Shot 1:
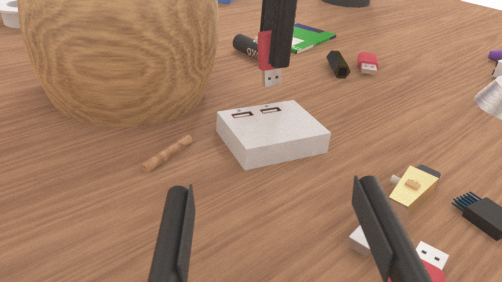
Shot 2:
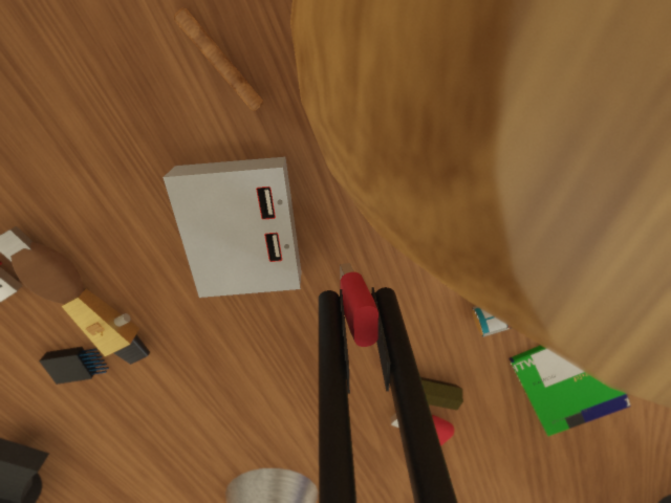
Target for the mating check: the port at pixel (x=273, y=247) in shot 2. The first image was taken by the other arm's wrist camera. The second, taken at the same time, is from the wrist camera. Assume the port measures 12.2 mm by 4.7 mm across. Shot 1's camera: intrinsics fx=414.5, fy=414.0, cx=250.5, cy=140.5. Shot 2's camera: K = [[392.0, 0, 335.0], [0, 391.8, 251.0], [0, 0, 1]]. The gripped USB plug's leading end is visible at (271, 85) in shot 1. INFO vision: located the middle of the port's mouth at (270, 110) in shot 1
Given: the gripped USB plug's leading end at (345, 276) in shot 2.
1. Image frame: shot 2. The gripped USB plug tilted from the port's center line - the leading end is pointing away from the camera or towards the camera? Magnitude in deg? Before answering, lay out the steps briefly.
Leading end at (345, 276)
30 mm back along its center line: (362, 318)
If it were straight, that would be at (351, 324)
The difference has a component of 6.1 px towards the camera
At about 2.34 px/mm, that's 6.1 / 2.34 = 2.6 mm
Its back end leans asin(2.6 / 30) = 5° that way, so its leading end points away from the camera
Final answer: away, 5 degrees
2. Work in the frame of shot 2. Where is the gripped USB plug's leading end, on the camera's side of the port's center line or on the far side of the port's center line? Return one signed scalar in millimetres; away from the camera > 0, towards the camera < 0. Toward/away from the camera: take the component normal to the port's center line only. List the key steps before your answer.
Shot 2: leading end at (345, 276), port at (273, 247)
Shot 1: leading end at (271, 85), port at (270, 110)
Let g be the gap along the axis, d the offset away from shot 2's camera, and s the offset to the right in shot 2
s ≈ 28.9 mm
In shot 2 it looks 5.9 mm out along the axis: 0.49 g + 0.86 d - 0.16 s = 5.9
In shot 1 it looks 16.6 mm out along the axis: 0.88 g + 0.18 d + 0.43 s = 16.6
Solving: g = 2.5 mm, d = 10.8 mm
Final answer: 10.8
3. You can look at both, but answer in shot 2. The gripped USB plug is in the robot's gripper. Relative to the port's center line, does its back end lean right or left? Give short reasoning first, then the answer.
Leading end at (345, 276)
30 mm back along its center line: (362, 318)
If it were straight, that would be at (351, 324)
The difference has a component of 11.1 px right
At about 2.95 px/mm, that's 11.1 / 2.95 = 3.8 mm
Its back end leans asin(3.8 / 30) = 7° that way, so its leading end points left
Final answer: right
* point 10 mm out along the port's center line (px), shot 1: (272, 95)
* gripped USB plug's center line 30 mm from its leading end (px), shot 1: (270, 39)
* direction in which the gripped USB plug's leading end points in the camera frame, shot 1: [0.05, 0.89, 0.45]
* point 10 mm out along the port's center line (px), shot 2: (271, 260)
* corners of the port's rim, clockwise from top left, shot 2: (265, 234), (277, 233), (281, 260), (270, 261)
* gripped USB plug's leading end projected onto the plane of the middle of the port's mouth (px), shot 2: (345, 273)
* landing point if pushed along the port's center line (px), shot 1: (271, 88)
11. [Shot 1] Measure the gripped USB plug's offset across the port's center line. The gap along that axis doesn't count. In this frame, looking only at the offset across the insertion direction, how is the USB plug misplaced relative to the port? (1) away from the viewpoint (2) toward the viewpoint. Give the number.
1
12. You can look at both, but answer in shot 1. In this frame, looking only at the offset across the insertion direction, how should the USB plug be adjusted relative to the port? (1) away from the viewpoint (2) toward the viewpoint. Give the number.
2
